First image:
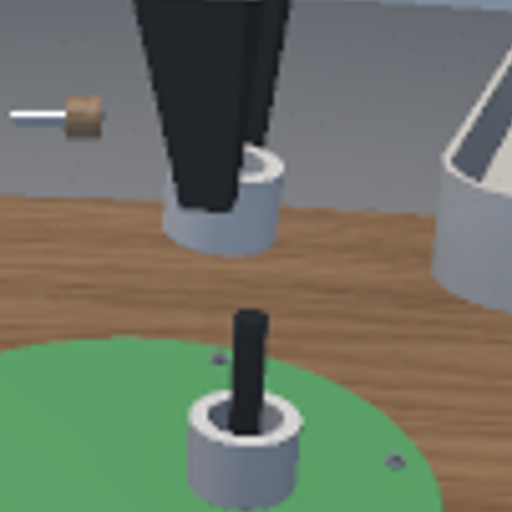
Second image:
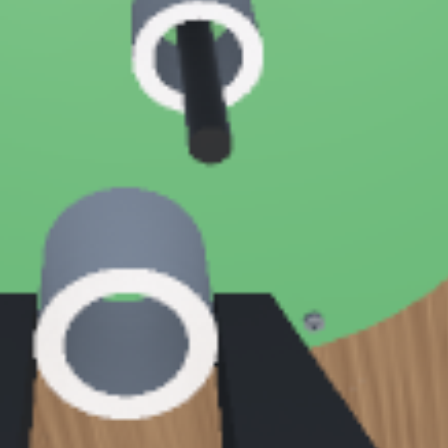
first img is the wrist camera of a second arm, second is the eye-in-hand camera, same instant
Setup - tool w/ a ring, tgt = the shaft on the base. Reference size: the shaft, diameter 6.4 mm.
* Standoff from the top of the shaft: 10.7 mm
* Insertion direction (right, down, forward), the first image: [0.03, 0.84, 0.55]
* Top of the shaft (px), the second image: (210, 146)
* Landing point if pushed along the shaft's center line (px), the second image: (123, 197)
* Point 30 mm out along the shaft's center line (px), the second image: (236, 328)
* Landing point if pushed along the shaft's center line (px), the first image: (216, 283)
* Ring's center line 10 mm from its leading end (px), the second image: (125, 314)
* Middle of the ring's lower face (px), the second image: (124, 255)
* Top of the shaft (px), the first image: (251, 315)
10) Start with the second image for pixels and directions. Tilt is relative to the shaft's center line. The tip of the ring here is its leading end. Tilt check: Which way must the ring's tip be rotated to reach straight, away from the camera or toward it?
The tip must be rotated 5° toward the camera.
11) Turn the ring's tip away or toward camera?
toward
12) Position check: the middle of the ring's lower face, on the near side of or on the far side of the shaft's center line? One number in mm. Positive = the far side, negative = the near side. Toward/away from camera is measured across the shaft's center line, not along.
+8.1
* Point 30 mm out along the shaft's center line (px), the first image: (258, 161)
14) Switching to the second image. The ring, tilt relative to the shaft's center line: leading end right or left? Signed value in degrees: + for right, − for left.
-1
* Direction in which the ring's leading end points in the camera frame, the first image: [-0.04, 0.81, 0.58]
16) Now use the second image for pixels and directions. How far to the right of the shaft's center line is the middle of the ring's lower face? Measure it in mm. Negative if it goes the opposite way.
-13.0
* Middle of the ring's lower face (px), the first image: (218, 232)
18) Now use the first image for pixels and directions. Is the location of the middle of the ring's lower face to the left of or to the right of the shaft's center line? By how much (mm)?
Left, 6.8 mm
